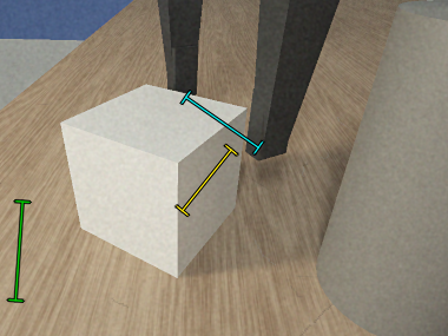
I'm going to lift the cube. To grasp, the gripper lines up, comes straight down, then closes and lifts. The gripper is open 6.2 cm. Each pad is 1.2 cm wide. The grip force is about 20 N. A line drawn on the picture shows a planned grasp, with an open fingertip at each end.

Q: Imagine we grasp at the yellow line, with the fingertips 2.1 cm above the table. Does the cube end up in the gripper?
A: No.
